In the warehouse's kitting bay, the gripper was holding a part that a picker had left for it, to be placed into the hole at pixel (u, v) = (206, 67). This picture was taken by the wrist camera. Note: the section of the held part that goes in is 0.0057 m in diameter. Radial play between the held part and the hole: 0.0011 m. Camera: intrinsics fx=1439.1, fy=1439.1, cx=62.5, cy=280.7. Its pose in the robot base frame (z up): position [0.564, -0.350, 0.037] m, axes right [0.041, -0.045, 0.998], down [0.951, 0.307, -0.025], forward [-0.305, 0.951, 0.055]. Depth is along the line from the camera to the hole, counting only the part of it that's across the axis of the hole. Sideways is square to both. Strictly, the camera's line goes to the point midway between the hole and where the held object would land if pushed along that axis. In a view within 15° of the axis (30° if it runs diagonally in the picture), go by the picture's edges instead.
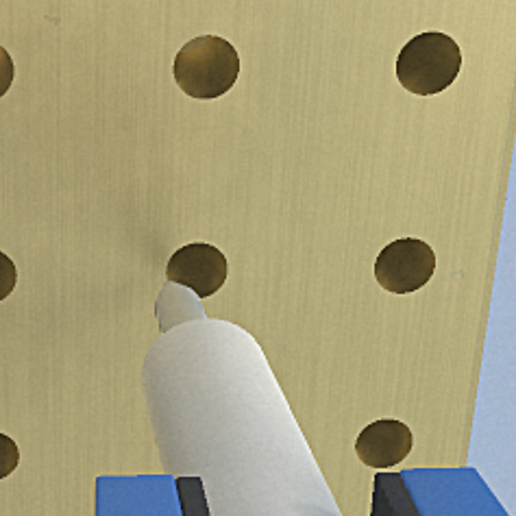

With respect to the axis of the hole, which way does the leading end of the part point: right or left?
left
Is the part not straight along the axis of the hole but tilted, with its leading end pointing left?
yes
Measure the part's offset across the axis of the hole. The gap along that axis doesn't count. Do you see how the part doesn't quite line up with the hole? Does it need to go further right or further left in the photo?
It needs to go further right.
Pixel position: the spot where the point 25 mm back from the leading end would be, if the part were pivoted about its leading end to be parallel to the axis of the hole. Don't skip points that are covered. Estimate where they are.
(196, 381)
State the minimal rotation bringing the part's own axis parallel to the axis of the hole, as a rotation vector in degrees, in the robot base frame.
[0, 0, 6]
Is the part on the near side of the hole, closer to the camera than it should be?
No
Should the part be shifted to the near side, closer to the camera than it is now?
Yes
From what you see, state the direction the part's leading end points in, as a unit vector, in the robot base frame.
[-0.61, 0.79, 0.00]
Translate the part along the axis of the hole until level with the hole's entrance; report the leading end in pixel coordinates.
(166, 277)
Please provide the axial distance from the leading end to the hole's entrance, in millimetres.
1.7
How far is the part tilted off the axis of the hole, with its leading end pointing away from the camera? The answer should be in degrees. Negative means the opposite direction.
6
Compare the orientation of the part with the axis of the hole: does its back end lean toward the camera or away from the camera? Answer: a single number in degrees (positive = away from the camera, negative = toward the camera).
-6
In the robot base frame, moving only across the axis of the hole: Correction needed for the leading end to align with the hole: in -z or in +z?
+z
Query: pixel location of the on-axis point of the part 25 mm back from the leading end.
(197, 360)
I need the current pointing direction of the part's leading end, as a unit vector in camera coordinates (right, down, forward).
[-0.06, -0.34, 0.94]
